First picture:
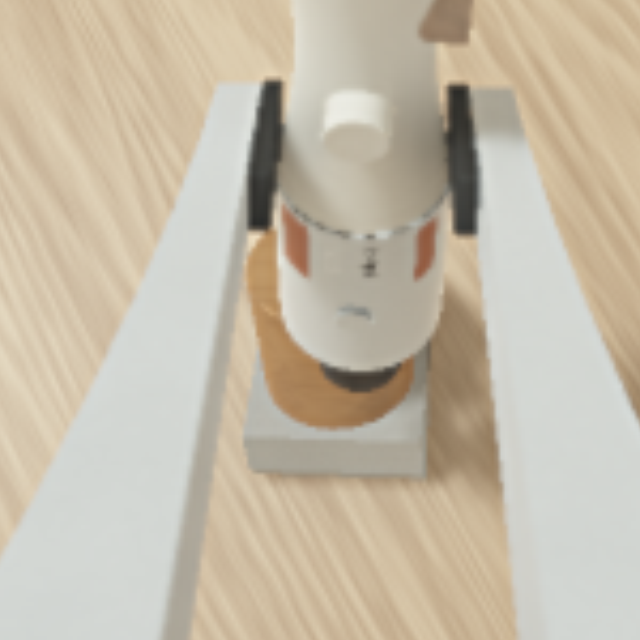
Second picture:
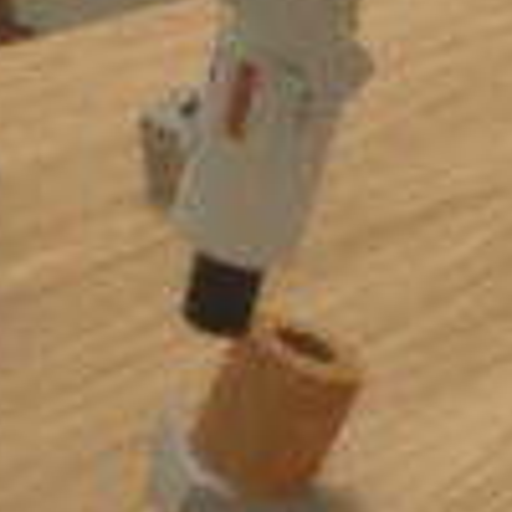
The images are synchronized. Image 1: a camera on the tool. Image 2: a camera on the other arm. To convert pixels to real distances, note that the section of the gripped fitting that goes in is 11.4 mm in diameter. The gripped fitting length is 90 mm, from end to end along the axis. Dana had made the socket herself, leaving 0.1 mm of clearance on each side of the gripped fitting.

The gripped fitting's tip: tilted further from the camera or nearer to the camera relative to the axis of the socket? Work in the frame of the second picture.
Further
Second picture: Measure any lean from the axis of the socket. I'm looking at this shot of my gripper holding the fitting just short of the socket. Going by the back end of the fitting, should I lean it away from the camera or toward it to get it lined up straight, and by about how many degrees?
Away from the camera, 9°
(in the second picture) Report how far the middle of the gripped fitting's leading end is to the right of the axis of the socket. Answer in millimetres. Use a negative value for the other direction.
-14.8
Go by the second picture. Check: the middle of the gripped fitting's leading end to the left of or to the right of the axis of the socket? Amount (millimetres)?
14.8 mm left
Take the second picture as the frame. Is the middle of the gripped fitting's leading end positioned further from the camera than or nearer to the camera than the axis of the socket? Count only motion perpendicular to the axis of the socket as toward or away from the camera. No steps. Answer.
Nearer
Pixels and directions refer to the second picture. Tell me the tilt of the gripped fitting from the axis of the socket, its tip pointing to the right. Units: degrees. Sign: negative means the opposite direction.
8
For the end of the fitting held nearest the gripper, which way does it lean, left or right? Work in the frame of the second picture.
left
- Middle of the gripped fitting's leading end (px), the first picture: [360, 357]
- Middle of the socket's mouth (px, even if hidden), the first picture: [325, 263]
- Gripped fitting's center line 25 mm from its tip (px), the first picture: [361, 258]
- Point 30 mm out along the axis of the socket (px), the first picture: [304, 107]
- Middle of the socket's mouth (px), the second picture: [305, 344]
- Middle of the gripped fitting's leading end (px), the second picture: [215, 320]
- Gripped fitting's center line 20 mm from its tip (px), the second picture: [245, 206]
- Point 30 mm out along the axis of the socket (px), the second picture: [381, 182]
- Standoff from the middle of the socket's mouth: 1.3 mm
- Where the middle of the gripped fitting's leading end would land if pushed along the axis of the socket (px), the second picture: [212, 327]
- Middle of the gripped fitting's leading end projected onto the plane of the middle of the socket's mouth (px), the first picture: [360, 363]
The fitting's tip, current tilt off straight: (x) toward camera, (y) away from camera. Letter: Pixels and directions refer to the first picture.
y
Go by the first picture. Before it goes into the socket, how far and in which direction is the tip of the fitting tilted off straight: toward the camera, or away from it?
11° away from the camera
